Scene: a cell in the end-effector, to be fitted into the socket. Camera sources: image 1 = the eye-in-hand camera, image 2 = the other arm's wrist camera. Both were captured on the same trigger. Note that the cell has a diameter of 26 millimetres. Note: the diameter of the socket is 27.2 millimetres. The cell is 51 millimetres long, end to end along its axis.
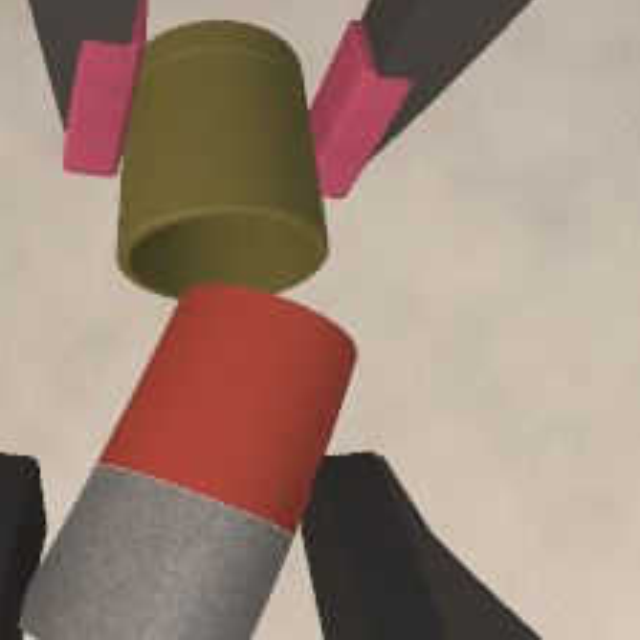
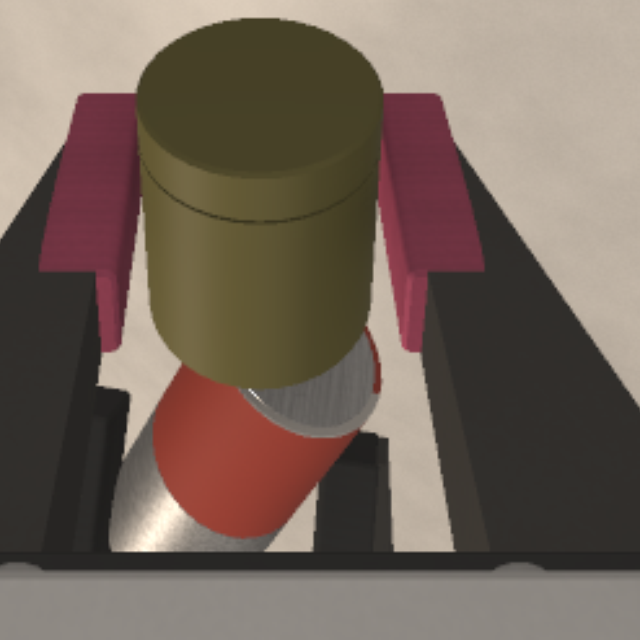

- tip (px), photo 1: x=267, y=331
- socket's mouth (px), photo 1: x=223, y=262
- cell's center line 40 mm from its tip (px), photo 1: x=148, y=597
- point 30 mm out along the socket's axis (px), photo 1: x=230, y=465
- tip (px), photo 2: x=301, y=344
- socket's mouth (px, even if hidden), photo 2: x=260, y=290
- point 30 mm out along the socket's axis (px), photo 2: x=260, y=432
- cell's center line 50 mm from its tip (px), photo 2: x=179, y=521
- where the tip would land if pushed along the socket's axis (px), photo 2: x=302, y=290
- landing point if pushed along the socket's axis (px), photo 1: x=262, y=264

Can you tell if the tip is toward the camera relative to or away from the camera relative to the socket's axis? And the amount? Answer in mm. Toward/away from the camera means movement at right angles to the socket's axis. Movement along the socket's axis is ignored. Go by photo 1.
away, 1.5 mm

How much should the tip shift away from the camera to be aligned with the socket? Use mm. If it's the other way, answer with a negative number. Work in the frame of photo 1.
-1.5

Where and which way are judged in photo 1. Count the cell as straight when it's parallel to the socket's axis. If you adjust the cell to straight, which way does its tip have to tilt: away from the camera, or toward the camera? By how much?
Toward the camera, 3 degrees

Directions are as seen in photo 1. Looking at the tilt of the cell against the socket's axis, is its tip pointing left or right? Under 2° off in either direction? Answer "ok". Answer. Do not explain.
right

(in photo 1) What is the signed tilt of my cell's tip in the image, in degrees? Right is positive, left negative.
23°
